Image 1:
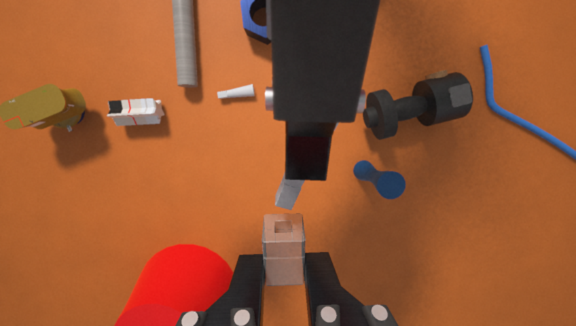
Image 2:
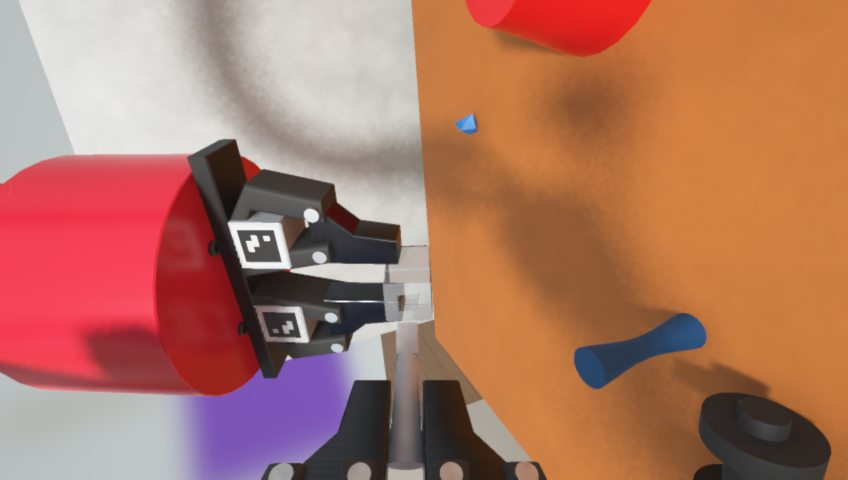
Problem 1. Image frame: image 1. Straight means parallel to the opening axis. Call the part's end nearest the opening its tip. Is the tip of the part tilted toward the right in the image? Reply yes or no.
no
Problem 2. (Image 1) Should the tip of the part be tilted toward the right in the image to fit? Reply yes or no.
yes
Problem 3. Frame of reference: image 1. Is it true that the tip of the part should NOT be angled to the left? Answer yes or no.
yes
